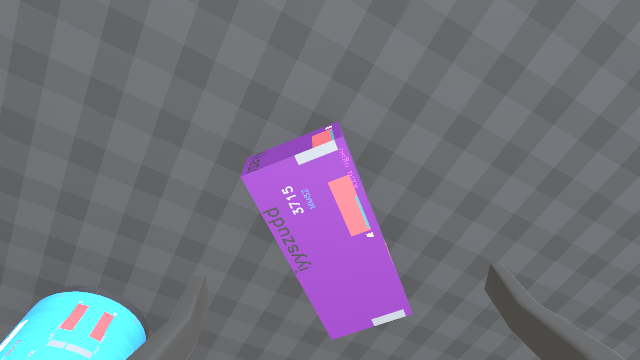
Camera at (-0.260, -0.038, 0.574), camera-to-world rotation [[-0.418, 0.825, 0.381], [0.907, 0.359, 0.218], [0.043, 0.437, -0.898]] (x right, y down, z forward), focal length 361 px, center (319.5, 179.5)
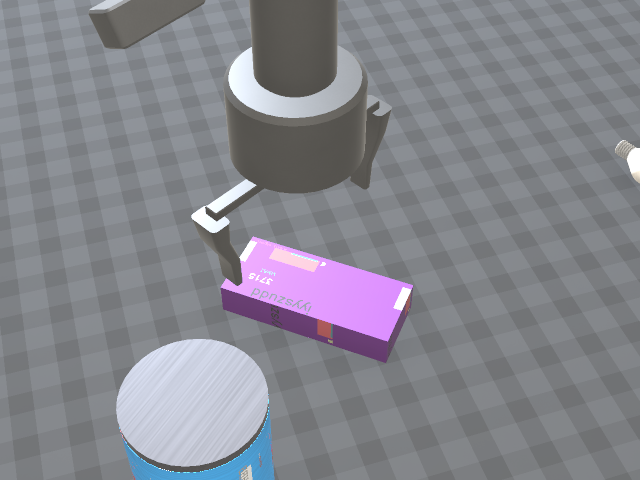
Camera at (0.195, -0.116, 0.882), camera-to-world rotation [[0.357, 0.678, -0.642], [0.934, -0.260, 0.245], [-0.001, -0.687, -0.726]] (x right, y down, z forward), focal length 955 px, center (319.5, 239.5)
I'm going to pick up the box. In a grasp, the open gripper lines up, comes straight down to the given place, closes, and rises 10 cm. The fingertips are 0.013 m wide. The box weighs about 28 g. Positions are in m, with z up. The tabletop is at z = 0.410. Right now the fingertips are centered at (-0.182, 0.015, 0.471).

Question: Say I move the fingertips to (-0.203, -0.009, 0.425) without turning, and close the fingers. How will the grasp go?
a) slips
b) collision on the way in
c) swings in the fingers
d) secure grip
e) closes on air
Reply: d

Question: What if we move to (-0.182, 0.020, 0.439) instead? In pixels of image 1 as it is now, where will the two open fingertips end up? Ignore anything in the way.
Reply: (237, 242) and (465, 234)

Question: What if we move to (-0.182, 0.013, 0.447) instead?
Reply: (216, 249) and (459, 240)

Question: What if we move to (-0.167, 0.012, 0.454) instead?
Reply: (200, 285) and (444, 275)

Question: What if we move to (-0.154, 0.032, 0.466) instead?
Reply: (230, 340) and (475, 329)
